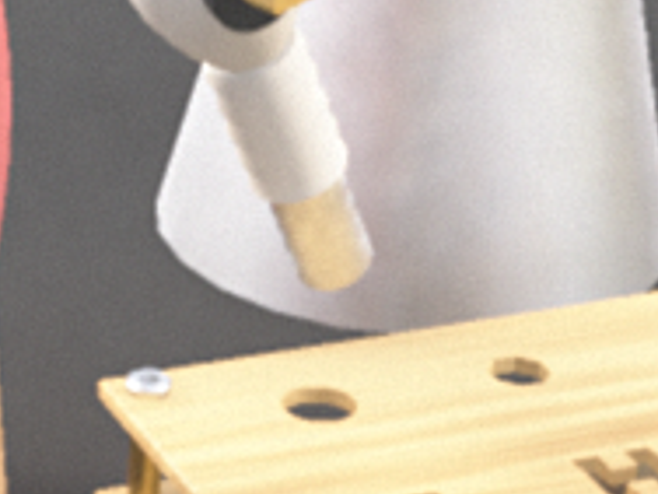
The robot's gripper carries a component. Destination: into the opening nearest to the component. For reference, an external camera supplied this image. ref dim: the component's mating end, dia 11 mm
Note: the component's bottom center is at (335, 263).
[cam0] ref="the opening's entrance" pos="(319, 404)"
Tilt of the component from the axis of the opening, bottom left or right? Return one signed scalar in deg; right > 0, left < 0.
19
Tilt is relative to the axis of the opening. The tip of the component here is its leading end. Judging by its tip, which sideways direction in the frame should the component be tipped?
Left
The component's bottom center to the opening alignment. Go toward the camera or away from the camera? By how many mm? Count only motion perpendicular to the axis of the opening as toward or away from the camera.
away, 3.8 mm
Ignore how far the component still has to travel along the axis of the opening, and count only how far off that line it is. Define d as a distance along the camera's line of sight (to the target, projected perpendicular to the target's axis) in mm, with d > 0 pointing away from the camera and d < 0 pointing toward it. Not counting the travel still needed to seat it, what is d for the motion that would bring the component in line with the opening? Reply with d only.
3.8
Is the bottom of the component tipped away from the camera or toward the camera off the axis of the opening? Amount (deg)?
away, 20°
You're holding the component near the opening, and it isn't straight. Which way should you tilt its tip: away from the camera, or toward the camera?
toward
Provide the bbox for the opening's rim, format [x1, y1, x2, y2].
[280, 386, 357, 422]
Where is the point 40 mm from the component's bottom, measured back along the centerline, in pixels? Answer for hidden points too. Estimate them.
(252, 53)
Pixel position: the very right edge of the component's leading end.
(371, 257)
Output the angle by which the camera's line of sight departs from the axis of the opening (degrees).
62°
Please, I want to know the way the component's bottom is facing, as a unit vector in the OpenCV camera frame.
[0.36, 0.65, 0.68]
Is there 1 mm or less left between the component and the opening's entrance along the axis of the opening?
no
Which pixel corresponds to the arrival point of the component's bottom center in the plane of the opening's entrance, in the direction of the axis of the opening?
(322, 417)
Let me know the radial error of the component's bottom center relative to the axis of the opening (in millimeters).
3.9 mm
